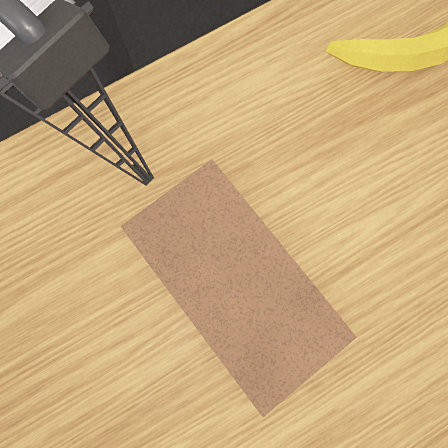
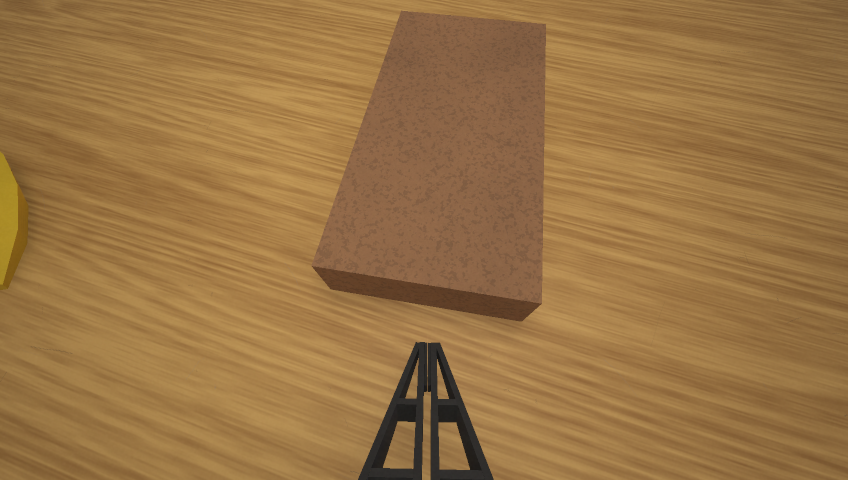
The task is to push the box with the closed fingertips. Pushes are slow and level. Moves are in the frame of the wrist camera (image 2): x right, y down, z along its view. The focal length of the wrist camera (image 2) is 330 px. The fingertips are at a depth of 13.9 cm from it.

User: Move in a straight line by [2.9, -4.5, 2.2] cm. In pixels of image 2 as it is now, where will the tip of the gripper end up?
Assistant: [486, 238]

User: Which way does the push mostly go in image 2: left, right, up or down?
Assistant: up

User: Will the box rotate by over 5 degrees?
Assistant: Yes.

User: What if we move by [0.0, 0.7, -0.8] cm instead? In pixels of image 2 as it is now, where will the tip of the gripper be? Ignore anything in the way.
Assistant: [428, 368]

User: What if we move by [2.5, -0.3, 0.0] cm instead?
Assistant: [487, 339]

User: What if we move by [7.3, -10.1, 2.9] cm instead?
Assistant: [571, 128]

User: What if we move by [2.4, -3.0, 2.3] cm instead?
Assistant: [476, 270]

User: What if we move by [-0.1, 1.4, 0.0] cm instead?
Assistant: [425, 380]

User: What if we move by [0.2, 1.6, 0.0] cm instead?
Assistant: [431, 385]
